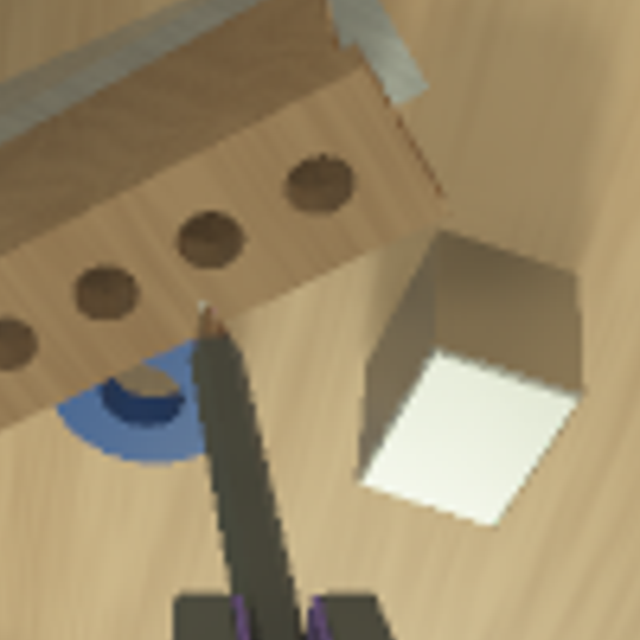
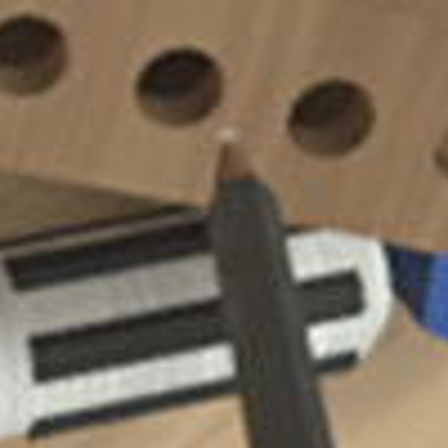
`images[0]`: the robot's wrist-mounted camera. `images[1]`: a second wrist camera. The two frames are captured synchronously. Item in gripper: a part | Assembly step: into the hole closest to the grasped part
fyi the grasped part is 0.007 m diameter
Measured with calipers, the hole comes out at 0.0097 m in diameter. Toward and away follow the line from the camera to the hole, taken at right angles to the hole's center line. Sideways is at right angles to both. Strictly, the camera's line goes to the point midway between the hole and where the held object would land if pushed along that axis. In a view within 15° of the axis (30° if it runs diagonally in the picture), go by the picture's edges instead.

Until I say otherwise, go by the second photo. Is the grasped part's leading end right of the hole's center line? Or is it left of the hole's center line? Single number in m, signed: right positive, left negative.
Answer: +0.0027
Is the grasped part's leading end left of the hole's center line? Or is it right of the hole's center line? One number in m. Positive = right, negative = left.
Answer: +0.0027
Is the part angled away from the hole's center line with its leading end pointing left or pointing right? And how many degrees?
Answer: right, 5 degrees
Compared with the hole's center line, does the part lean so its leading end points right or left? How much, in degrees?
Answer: right, 5 degrees
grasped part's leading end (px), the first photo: (205, 301)
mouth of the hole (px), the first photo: (210, 240)
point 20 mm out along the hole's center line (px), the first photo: (218, 322)
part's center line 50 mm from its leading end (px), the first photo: (249, 521)
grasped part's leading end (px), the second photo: (226, 131)
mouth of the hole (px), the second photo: (180, 88)
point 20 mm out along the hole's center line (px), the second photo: (215, 180)
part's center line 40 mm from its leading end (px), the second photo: (272, 357)
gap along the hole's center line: 0.0114 m
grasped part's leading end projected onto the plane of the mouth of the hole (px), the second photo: (205, 80)
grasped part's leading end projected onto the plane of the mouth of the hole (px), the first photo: (200, 255)
